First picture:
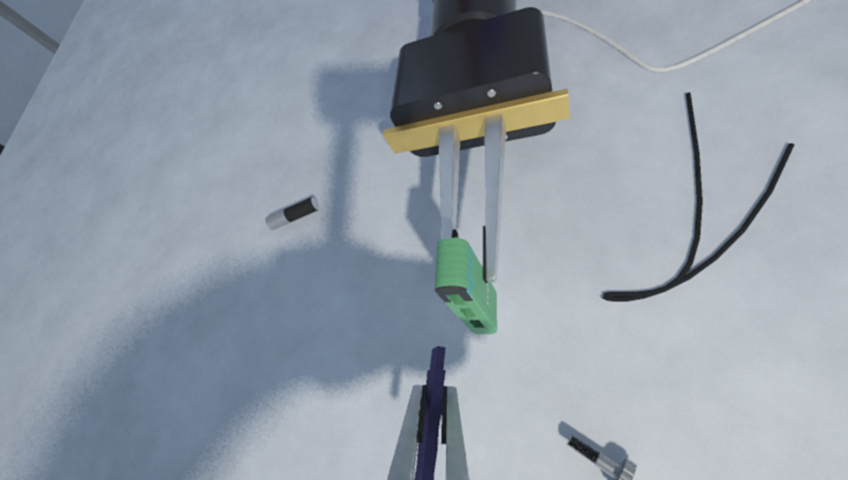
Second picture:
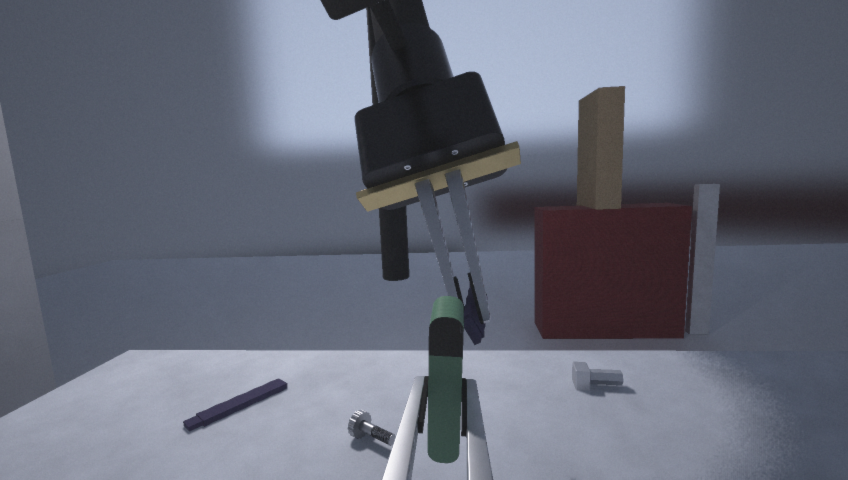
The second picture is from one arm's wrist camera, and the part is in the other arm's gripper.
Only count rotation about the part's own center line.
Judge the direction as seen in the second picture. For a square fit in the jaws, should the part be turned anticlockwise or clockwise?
Clockwise
